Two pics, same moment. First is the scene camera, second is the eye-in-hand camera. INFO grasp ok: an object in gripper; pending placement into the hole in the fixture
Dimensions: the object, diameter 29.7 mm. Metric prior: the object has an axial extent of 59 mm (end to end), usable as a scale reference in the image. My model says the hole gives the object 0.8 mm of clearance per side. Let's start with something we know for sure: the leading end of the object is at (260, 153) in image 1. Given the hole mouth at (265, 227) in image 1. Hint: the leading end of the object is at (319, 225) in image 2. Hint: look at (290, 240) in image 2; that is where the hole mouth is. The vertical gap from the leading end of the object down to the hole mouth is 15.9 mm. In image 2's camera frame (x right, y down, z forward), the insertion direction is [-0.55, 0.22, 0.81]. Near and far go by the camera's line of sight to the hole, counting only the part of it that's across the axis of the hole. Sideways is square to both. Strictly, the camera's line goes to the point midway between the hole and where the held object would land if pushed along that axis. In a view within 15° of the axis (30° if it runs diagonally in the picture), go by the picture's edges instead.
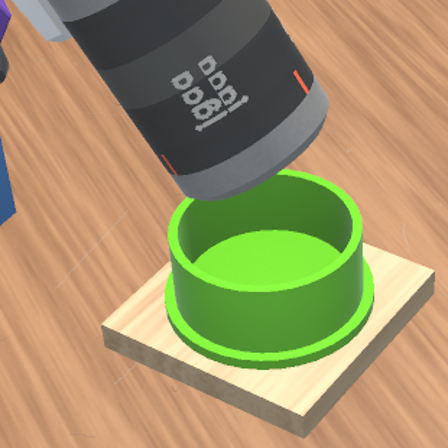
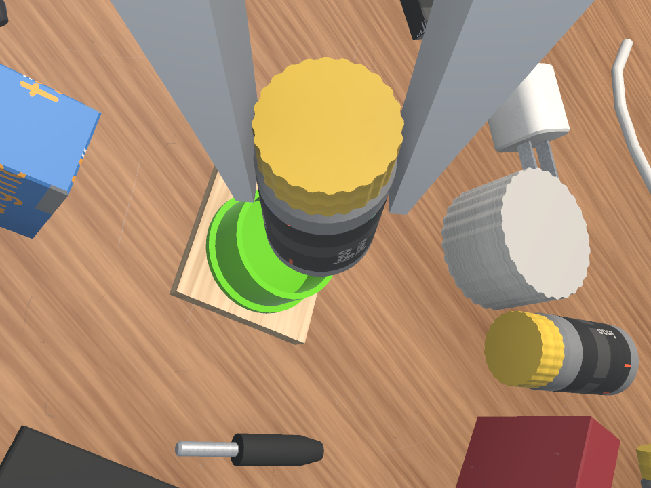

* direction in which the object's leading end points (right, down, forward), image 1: [0.52, 0.74, 0.43]

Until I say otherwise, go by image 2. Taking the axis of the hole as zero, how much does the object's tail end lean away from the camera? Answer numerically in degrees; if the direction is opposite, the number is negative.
-27

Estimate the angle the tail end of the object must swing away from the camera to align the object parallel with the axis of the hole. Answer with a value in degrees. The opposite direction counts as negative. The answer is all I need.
27

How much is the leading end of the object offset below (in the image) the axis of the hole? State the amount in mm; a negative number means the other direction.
0
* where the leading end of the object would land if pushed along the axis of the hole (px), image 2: (290, 238)

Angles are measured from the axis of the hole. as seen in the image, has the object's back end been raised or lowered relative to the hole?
it's been raised.
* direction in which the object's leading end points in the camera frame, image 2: [-0.03, 0.29, 0.96]
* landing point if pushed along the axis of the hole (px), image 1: (265, 226)
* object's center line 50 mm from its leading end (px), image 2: (326, 145)
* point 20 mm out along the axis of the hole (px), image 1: (258, 135)
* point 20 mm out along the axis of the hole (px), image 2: (328, 223)
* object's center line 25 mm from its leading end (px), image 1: (180, 33)

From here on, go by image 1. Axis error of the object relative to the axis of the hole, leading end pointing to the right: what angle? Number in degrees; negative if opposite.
28

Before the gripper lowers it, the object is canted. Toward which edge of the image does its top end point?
Left

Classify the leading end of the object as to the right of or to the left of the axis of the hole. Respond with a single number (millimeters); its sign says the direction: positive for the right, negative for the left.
0

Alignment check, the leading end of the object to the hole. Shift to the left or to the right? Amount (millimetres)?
0 mm
